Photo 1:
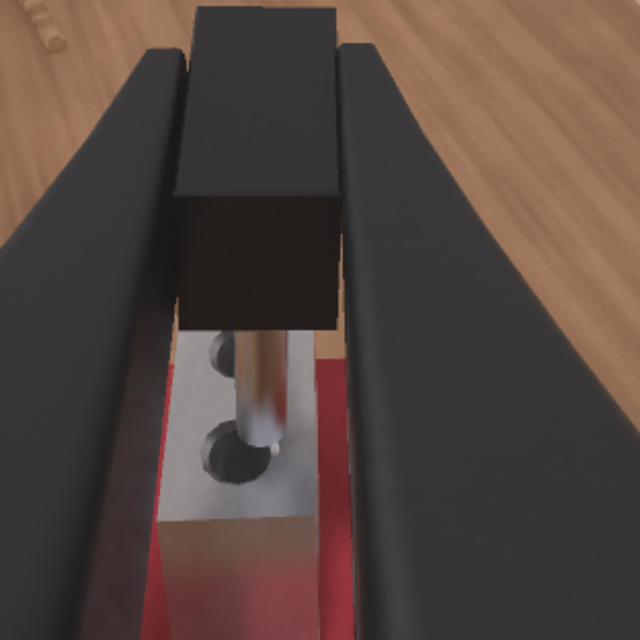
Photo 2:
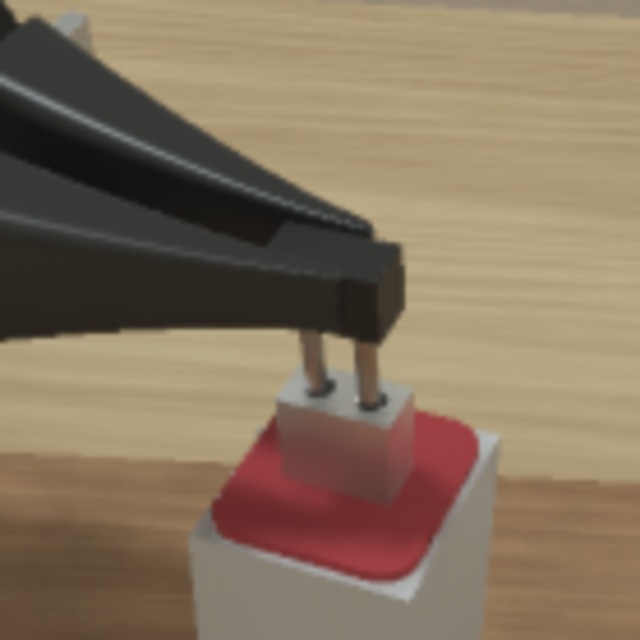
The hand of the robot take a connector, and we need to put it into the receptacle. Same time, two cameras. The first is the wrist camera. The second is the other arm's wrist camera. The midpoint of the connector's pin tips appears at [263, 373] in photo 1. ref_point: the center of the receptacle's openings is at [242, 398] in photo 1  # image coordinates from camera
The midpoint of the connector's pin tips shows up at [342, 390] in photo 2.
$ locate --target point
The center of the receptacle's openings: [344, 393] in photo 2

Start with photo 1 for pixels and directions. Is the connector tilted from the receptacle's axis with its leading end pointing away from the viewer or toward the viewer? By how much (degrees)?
1.4 deg away

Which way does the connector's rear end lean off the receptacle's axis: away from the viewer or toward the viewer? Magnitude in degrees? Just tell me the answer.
1.4 deg toward

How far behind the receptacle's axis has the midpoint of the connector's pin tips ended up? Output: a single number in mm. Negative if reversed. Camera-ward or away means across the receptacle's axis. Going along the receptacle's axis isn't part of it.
0

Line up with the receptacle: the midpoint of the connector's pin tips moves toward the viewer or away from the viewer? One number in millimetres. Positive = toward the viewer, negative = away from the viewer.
0

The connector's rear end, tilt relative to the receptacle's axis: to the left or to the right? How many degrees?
2.1 deg right

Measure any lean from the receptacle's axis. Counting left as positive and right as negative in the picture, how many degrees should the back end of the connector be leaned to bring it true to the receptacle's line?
2.1°

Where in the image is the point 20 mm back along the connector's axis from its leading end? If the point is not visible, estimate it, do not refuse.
[262, 222]

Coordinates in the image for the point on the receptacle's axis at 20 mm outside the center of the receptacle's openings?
[231, 248]

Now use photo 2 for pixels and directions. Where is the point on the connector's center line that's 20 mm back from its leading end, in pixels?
[335, 314]

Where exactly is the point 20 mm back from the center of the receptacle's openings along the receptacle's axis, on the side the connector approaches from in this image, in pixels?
[341, 317]

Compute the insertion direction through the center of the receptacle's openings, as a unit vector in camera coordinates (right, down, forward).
[0.03, 0.66, 0.75]

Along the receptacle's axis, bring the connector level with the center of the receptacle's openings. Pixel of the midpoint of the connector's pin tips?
[343, 400]

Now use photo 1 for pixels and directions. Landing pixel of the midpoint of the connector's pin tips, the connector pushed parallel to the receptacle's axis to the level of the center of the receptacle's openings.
[264, 392]

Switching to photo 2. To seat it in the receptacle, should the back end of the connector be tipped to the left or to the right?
right

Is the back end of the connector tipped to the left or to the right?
left

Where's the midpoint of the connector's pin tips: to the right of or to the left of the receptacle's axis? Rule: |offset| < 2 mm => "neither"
neither
